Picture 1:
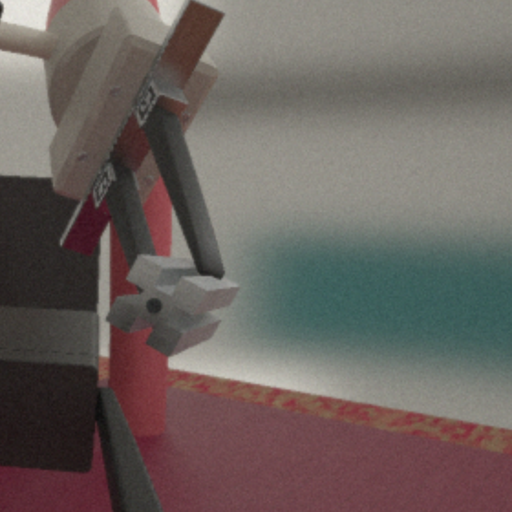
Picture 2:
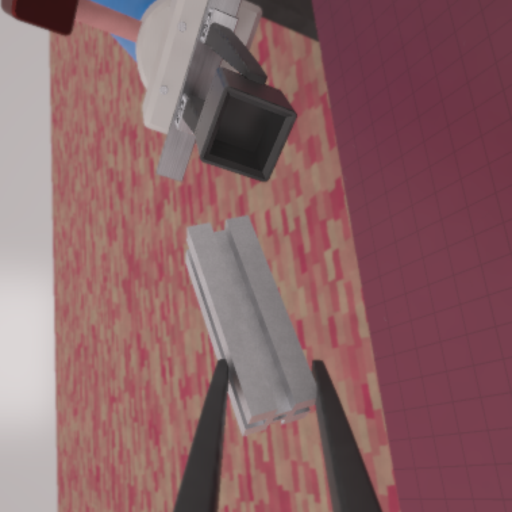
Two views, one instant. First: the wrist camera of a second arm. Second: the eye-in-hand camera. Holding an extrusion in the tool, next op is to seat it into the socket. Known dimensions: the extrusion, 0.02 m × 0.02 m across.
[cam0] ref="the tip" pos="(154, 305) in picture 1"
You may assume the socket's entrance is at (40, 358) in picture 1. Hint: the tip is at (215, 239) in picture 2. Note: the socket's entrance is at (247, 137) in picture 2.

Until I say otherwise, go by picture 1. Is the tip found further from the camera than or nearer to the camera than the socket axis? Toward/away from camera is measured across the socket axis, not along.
nearer
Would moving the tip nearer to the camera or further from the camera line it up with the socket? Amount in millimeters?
further, 3 mm
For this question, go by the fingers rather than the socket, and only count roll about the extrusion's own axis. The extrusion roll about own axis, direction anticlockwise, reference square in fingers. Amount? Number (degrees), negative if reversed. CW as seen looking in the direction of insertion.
-8
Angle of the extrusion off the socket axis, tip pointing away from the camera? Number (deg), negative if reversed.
-22
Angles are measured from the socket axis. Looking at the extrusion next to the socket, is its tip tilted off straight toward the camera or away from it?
Its tip is tilted off toward the camera.
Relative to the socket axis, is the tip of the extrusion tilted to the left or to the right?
left
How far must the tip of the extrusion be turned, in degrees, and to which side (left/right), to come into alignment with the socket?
18 degrees, right
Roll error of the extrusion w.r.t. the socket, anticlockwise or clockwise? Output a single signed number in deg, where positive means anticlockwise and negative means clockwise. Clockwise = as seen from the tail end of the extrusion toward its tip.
21
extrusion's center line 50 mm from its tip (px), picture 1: (191, 299)
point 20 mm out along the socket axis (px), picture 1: (46, 321)
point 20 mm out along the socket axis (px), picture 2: (257, 160)
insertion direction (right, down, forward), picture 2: [-0.13, -0.61, 0.78]
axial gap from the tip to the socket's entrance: 25 mm
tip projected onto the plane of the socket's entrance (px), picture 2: (209, 205)
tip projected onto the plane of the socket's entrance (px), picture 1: (160, 351)
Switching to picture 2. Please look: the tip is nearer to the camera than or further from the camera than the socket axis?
further
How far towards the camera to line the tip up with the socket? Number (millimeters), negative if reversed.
20
